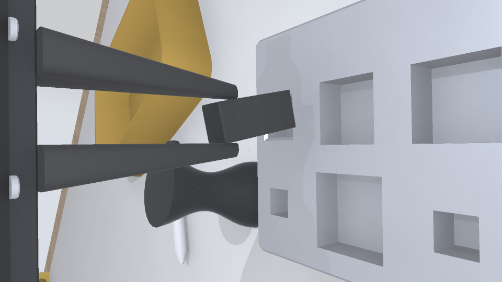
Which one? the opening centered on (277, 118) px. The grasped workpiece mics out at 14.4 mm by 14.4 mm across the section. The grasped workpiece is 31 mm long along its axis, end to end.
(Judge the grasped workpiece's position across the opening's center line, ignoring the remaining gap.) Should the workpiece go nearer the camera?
No

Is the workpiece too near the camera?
Yes

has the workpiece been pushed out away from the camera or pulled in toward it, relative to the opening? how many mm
pulled in toward the camera, 18.2 mm

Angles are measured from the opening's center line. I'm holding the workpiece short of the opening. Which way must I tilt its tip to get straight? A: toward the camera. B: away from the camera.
B

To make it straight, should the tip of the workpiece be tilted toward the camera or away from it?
The tip should be tilted 3° away from the camera.

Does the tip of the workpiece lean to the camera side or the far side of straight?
It leans to the camera side, by 3°.

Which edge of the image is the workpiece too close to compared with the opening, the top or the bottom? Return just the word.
top

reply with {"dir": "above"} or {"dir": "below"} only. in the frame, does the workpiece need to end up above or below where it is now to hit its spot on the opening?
{"dir": "below"}

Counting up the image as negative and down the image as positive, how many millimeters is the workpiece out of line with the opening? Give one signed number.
-3.6 mm

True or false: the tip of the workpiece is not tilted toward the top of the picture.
False

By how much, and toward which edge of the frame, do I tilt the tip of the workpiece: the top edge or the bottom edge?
12° toward the bottom edge
